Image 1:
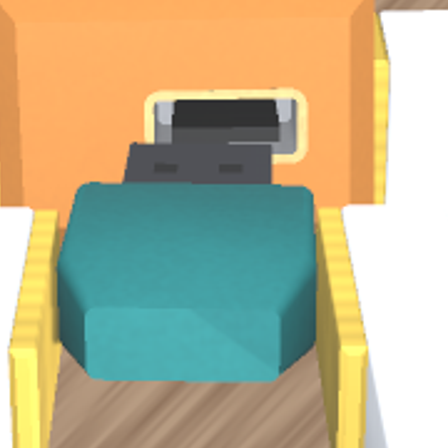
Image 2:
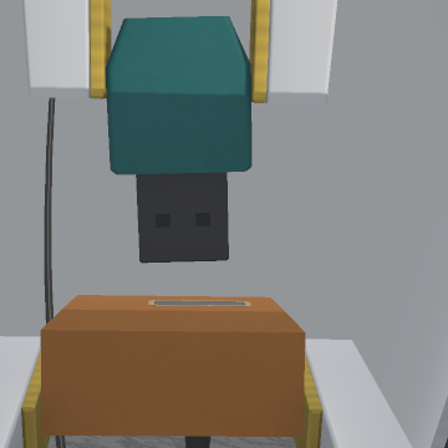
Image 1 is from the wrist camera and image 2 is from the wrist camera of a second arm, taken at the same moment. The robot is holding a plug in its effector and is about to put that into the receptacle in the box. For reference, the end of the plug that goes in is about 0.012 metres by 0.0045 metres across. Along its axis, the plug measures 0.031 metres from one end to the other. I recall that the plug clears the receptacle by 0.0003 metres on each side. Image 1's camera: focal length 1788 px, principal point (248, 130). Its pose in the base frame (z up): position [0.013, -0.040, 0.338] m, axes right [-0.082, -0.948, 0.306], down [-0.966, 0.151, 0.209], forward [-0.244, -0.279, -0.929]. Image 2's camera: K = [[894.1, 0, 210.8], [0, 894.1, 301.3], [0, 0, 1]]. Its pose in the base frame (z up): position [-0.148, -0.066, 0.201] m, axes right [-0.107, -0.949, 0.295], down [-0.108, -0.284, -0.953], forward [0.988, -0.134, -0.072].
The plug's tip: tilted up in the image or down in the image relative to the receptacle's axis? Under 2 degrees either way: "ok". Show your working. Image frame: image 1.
Tip at (201, 166)
30 mm back along its center line: (183, 335)
If it were straight, that would be at (201, 282)
The difference has a component of 54.9 px down in the image
At about 13.78 px/mm, that's 54.9 / 13.78 = 4.0 mm
Its rear end leans asin(4.0 / 30) = 8° that way, so its tip points up in the image
Answer: up
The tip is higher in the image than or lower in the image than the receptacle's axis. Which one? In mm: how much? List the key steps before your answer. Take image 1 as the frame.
Tip at (201, 166), receptacle at (225, 127)
Gap along the axis ≈ 6.3 mm
Pushed straight in, it lands at (201, 148)
Its miss has a component of 20.7 px down in the image
Scale that way ≈ 11.03 px/mm
Offset = 20.7 / 11.03 = 1.9 mm
Answer: 1.9 mm lower
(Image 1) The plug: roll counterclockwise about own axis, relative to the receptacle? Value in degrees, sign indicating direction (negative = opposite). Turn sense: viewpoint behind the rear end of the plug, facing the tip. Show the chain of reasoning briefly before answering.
Across its tip, its midline runs from (130, 165) to (272, 167)
Matched to the receptacle, that would run from (130, 167) to (272, 166)
So it's rolled about 1° clockwise
Answer: -1
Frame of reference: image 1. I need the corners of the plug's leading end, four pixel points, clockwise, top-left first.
(130, 141), (272, 143), (271, 192), (130, 190)
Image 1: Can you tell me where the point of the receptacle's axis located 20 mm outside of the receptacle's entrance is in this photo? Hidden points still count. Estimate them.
(229, 190)
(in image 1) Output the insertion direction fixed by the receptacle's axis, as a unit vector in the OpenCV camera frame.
[-0.03, -0.24, 0.97]
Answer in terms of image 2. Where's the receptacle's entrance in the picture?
(199, 303)
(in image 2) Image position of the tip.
(184, 259)
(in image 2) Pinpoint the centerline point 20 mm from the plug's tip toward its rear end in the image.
(179, 109)
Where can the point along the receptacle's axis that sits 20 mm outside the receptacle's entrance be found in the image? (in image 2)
(201, 158)
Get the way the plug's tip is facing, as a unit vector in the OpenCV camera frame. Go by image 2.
[0.02, 0.97, 0.24]
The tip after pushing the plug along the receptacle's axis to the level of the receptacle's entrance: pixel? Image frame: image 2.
(183, 304)
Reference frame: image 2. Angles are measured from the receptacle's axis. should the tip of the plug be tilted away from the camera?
no
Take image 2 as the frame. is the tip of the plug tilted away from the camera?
yes
